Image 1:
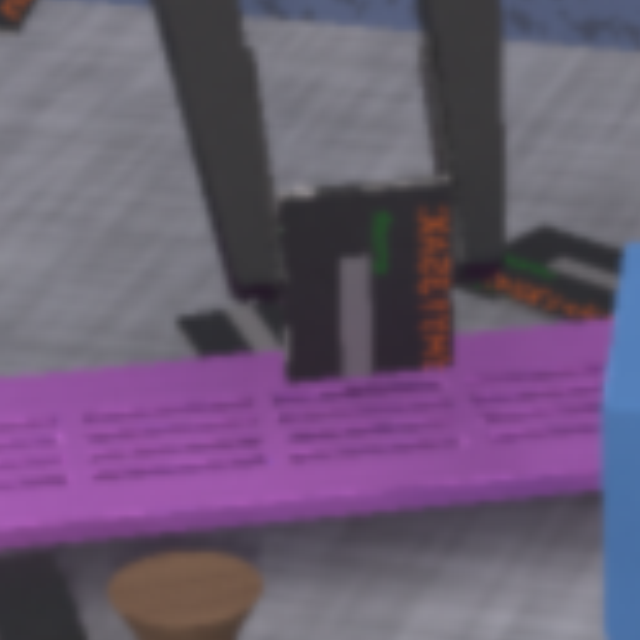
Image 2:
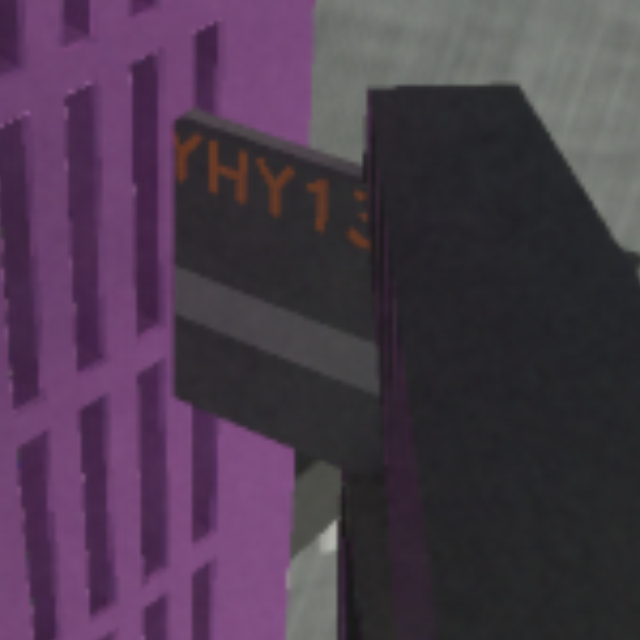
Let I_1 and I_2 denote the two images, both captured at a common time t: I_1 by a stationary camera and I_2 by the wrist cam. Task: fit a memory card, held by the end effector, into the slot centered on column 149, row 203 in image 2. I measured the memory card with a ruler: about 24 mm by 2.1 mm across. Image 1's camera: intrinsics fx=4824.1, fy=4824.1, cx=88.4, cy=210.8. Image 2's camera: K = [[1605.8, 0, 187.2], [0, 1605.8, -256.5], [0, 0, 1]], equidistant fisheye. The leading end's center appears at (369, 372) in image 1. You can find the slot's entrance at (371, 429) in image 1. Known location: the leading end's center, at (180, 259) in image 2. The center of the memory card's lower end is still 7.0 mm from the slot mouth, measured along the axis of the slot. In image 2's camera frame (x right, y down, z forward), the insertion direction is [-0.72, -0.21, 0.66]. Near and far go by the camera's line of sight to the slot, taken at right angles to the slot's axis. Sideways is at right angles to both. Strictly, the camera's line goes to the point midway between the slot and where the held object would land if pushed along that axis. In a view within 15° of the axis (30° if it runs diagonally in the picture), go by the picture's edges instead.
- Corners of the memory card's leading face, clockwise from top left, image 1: (285, 376), (451, 359), (453, 367), (287, 385)
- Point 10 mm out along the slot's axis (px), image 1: (369, 365)
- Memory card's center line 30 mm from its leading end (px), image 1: (365, 197)
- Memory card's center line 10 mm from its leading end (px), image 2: (305, 308)
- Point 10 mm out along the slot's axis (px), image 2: (250, 258)
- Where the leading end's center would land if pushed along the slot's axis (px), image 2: (109, 219)
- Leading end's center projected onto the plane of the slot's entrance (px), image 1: (371, 416)

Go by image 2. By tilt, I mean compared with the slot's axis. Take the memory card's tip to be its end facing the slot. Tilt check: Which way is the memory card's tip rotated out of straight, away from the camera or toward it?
The tip is rotated 7.5° toward the camera.

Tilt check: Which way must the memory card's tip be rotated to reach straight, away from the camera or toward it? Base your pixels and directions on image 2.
The tip must be rotated 7.5° away from the camera.

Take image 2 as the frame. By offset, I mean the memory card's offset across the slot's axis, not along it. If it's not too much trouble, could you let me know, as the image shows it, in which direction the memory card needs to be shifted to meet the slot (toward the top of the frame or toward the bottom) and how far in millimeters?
Toward the top of the frame, 2.4 mm

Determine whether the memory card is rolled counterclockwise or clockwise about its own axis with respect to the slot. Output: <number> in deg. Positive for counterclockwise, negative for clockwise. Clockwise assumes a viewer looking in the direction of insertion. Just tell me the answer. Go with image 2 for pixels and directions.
0.0

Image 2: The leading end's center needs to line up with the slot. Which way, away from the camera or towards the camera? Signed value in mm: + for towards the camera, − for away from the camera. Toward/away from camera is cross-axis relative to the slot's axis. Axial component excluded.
-3.2

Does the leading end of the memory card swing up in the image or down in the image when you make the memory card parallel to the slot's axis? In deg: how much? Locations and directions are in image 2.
Up, 6.6 degrees

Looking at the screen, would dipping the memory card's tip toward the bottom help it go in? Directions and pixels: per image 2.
No

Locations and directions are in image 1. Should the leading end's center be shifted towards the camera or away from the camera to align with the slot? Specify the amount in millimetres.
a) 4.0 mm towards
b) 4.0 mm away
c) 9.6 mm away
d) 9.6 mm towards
a

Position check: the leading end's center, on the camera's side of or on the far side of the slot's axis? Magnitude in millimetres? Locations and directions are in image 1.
Far side, 4.0 mm

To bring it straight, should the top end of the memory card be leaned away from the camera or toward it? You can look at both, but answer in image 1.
Lean it 9.9 degrees away from the camera.

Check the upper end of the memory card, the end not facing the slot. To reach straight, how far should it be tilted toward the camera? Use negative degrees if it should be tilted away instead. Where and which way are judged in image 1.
-9.9°
